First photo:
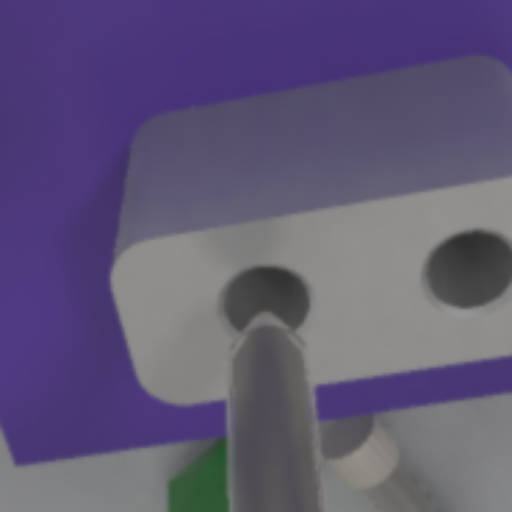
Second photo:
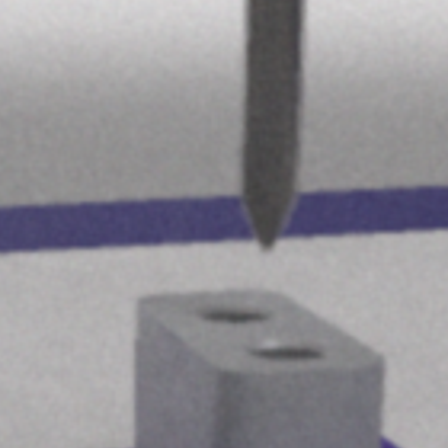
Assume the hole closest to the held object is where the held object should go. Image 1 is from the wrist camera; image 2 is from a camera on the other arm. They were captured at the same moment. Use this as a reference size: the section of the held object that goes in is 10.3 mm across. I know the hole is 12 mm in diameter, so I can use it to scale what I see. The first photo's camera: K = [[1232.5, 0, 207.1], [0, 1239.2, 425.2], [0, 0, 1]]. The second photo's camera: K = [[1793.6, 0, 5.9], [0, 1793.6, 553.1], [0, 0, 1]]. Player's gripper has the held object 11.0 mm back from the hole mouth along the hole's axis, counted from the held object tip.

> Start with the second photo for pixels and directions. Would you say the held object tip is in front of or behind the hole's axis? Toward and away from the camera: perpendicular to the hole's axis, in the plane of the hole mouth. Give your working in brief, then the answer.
The second photo: tip at [266, 249], hole at [235, 314]
The first photo: tip at [265, 319], hole at [266, 307]
Let g be the gap along the axis, d the offset away from the second photo's camera, and s the offset to the right in the second photo
s ≈ 5.0 mm
In the second photo it looks 11.0 mm out along the axis: 0.98 g + 0.21 d = 11.0
In the first photo it looks -0.3 mm across the axis (right is positive): -0.99 d + 0.16 s = -0.3
Solving: g = 11.0 mm, d = 1.1 mm
=> behind
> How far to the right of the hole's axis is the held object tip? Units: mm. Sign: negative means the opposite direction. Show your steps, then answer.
Tip at [266, 249], hole at [235, 314]
Gap along the axis ≈ 11.0 mm
Pushed straight in, it lands at [264, 313]
Its miss has a component of 29.0 px to the right
Scale that way ≈ 5.82 px/mm
Offset = 29.0 / 5.82 = 5.0 mm
=> 5.0
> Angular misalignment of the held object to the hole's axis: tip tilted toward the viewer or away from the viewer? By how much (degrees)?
away, 1°
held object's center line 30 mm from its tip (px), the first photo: [275, 469]
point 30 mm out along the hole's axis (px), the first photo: [271, 443]
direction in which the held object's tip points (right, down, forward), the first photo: [0.00, -0.61, 0.79]
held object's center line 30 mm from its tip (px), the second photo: [273, 69]
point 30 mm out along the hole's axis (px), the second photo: [240, 137]
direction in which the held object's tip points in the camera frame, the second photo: [0.01, 0.94, 0.35]
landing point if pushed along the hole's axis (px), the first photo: [263, 275]
